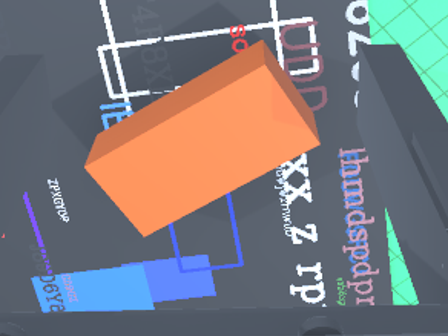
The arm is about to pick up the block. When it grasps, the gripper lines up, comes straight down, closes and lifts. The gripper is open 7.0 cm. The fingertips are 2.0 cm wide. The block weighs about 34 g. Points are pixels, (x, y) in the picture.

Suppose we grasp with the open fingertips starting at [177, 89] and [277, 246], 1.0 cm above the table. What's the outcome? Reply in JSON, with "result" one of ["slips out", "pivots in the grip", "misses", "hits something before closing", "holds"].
{"result": "holds"}
